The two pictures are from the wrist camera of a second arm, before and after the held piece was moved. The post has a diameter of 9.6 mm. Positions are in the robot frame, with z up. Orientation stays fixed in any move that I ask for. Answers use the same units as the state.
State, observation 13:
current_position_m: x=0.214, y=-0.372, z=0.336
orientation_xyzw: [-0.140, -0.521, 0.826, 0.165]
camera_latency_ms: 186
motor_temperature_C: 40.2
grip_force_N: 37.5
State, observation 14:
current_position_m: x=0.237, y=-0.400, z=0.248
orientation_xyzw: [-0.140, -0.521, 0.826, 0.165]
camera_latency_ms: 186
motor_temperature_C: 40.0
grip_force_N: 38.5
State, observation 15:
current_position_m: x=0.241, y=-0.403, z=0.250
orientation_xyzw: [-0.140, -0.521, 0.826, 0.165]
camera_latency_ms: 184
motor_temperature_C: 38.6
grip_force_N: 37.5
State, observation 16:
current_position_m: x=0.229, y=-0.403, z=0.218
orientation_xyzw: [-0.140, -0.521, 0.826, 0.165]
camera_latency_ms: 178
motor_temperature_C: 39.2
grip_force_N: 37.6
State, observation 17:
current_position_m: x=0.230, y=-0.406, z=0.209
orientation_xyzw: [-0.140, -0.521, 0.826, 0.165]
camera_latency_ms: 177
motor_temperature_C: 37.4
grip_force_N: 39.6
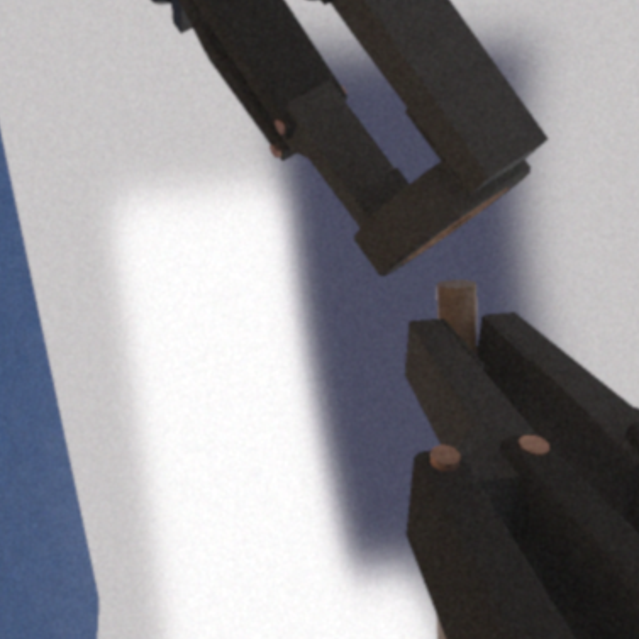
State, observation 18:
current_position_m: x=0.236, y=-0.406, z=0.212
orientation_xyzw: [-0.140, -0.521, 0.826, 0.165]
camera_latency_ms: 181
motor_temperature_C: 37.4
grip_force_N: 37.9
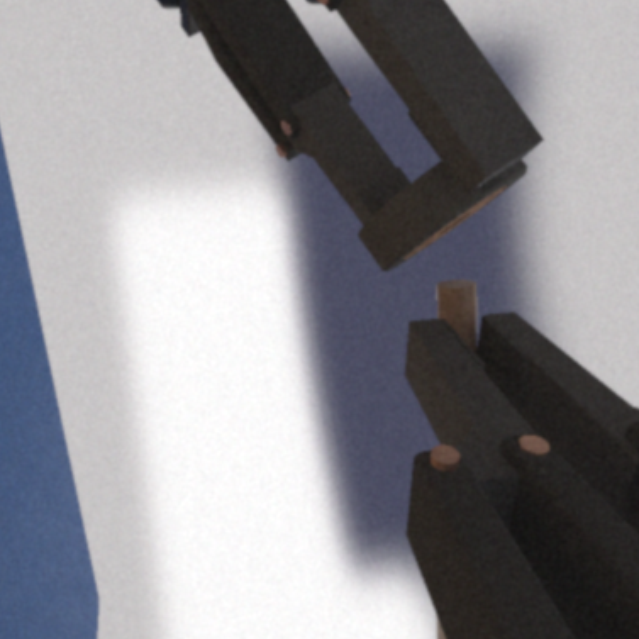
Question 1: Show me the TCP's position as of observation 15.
x=0.241, y=-0.403, z=0.250
